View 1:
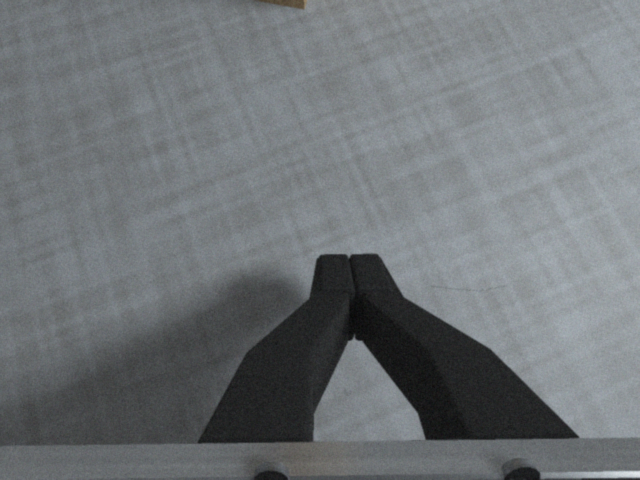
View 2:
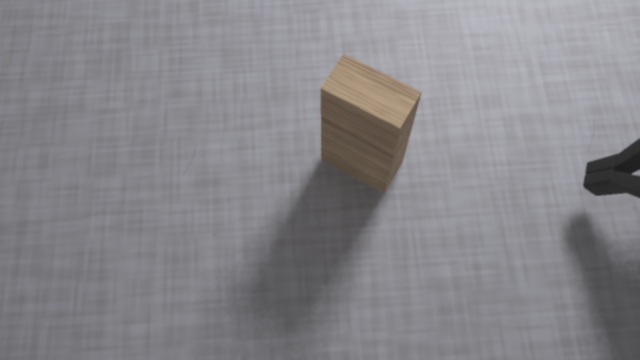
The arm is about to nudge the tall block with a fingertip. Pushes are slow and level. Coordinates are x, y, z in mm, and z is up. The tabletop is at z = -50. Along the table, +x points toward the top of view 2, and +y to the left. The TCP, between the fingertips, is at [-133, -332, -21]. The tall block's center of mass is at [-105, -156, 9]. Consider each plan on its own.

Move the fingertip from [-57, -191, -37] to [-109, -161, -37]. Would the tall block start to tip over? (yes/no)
no

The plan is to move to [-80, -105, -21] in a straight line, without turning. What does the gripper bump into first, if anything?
The tall block

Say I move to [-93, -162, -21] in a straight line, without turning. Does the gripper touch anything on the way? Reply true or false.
true

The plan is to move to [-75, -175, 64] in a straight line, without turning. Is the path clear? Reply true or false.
true
